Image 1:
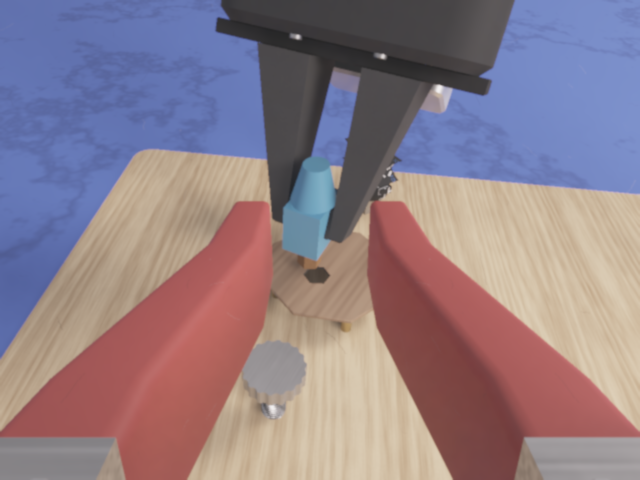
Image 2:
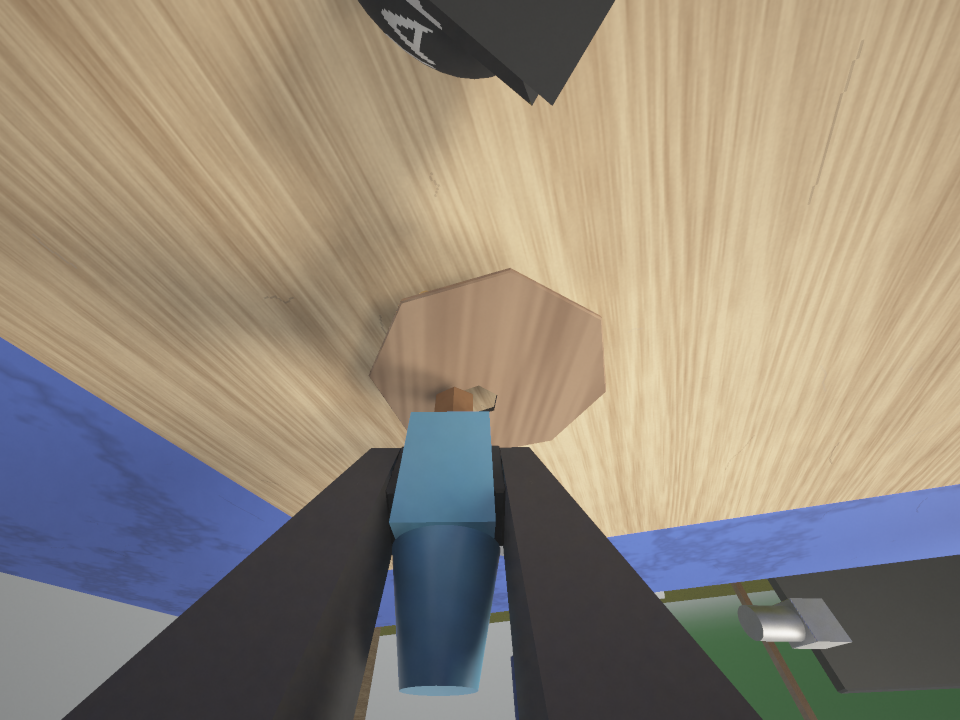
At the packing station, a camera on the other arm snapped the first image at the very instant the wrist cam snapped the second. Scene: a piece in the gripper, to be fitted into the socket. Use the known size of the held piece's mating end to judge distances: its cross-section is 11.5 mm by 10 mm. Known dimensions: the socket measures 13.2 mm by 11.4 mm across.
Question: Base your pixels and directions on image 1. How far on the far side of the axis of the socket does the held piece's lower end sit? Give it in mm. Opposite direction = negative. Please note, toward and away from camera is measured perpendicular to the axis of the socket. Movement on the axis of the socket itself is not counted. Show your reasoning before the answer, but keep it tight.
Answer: Image 1: leading end at (309, 262), socket at (316, 274)
Image 2: leading end at (455, 400), socket at (476, 401)
Let g be the gap along the axis, d the offset away from image 1's camera, and s the offset to the right in image 1
s ≈ -4.3 mm
In image 1 it looks 5.8 mm out along the axis: 0.71 g + 0.7 d + 0.01 s = 5.8
In image 2 it looks -0.3 mm out along the axis: 0.73 g - 0.64 d - 0.24 s = -0.3
Solving: g = 2.9 mm, d = 5.4 mm
=> 5.4
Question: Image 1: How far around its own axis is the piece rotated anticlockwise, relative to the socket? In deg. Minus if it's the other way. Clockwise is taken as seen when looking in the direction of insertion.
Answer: 6
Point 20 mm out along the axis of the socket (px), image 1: (319, 243)
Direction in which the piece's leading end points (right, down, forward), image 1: [-0.07, 0.75, 0.65]
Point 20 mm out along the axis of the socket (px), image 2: (477, 462)
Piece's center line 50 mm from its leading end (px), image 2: (441, 638)
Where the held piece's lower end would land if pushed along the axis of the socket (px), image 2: (455, 393)
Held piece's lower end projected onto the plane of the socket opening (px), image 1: (308, 266)
